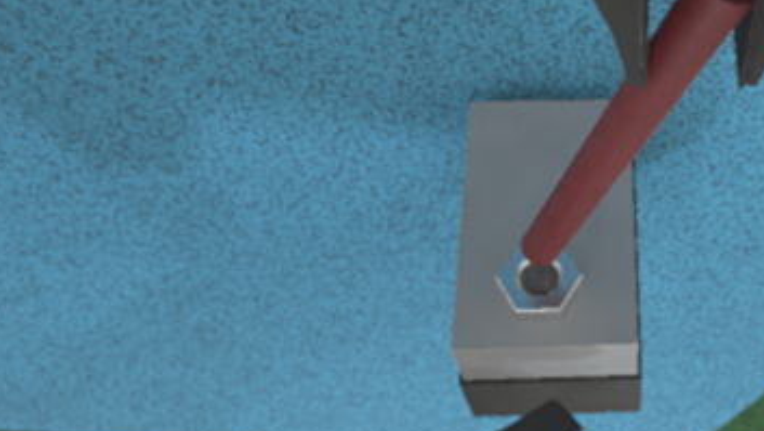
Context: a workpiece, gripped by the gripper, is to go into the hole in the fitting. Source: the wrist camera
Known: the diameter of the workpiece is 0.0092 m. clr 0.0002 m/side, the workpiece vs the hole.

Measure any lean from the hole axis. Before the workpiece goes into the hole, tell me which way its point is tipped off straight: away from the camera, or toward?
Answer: Away
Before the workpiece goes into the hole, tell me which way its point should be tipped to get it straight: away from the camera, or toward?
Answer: Toward
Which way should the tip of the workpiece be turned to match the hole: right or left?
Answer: Right
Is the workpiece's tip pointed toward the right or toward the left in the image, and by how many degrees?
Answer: Toward the left, 17°
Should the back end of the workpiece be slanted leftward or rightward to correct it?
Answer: It should be slanted leftward.
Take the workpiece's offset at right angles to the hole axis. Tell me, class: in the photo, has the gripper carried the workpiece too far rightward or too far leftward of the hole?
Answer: It has carried it too far rightward.
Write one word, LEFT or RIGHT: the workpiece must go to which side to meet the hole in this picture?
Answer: LEFT
